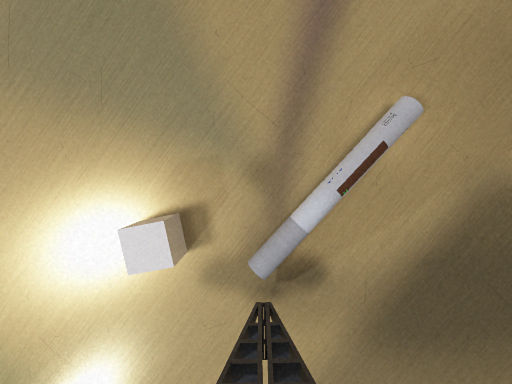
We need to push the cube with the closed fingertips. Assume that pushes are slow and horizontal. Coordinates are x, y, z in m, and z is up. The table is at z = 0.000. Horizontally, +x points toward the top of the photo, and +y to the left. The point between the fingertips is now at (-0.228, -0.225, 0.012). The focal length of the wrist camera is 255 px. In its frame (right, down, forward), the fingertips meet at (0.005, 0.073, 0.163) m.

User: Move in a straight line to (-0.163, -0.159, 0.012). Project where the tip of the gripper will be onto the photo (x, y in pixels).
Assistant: (159, 204)

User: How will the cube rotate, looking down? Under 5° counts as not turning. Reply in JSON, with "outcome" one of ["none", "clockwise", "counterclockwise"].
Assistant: {"outcome": "counterclockwise"}
